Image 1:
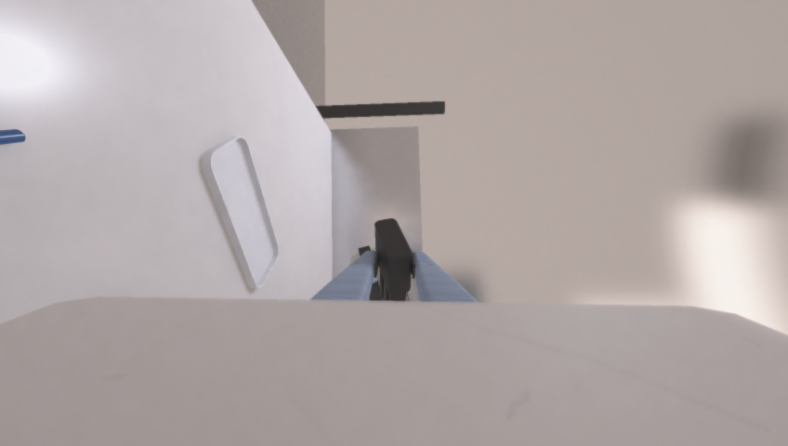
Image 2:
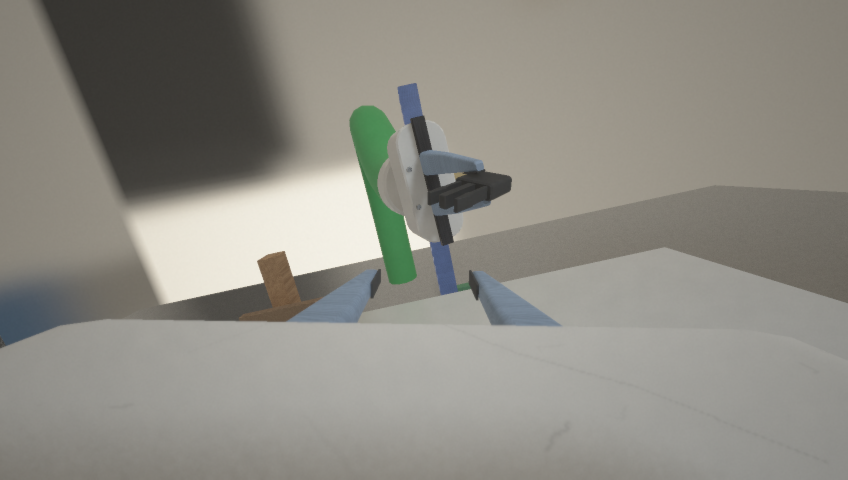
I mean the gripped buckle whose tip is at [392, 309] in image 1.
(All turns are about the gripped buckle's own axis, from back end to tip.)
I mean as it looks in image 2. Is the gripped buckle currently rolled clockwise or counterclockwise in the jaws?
Clockwise
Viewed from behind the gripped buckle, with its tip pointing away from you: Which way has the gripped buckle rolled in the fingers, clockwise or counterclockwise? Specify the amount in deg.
Counterclockwise, 17°
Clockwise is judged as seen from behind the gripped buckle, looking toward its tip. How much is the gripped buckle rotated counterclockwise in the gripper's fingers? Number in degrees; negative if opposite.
17
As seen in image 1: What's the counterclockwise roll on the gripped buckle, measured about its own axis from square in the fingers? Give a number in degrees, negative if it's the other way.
17
